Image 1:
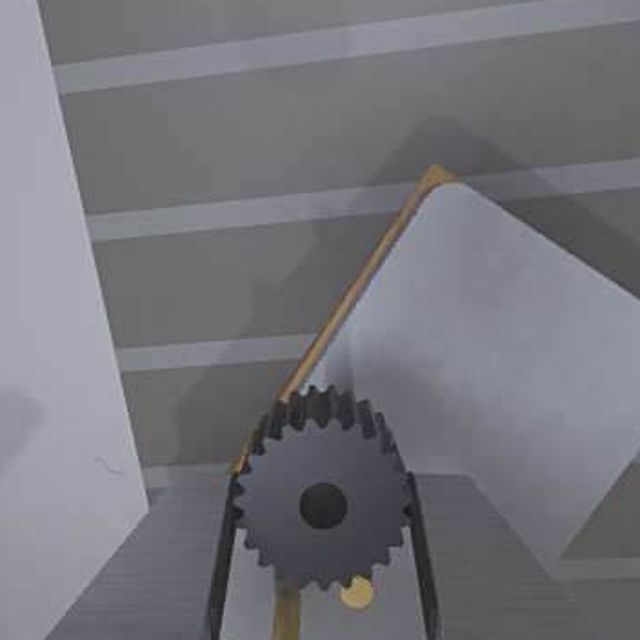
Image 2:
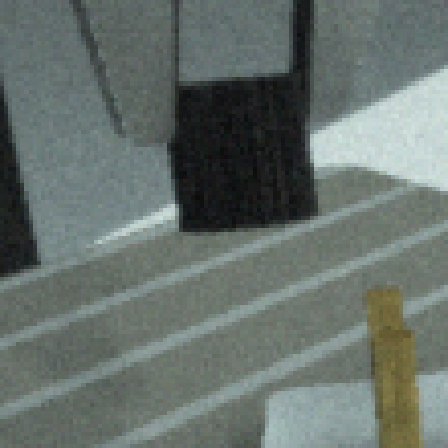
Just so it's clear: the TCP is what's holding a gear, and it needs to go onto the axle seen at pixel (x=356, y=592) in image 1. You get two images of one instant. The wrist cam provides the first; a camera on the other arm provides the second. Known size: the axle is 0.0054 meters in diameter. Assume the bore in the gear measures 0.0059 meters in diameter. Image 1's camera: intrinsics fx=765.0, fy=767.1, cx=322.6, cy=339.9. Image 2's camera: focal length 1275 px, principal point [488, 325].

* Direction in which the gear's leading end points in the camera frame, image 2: [0.10, 0.97, 0.22]
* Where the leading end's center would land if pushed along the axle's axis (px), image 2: [255, 274]
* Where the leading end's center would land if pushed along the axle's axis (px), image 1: [323, 438]
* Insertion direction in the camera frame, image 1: [0.00, -0.18, 0.98]
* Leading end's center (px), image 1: [323, 455]
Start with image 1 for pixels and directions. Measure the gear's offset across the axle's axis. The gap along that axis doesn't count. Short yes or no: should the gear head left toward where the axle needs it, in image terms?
No
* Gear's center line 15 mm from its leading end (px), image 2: [236, 125]
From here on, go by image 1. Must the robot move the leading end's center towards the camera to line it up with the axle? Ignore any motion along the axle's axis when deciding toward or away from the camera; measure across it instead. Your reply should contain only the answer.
No
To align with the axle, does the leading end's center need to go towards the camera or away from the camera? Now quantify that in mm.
27 mm away
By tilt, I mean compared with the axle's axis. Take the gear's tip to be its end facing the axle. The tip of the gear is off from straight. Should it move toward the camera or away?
toward
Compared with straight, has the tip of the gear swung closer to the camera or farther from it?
farther
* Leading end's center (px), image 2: [250, 221]
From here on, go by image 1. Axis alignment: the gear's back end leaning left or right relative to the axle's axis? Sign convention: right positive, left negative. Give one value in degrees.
0
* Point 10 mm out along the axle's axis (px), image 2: [376, 223]
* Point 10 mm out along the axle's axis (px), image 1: [359, 626]
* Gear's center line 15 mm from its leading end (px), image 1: [323, 487]
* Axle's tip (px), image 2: [382, 291]
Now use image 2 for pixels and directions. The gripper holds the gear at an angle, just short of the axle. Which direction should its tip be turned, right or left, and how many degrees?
Left, 2 degrees
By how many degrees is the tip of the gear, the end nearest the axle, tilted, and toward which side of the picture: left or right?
2° to the right
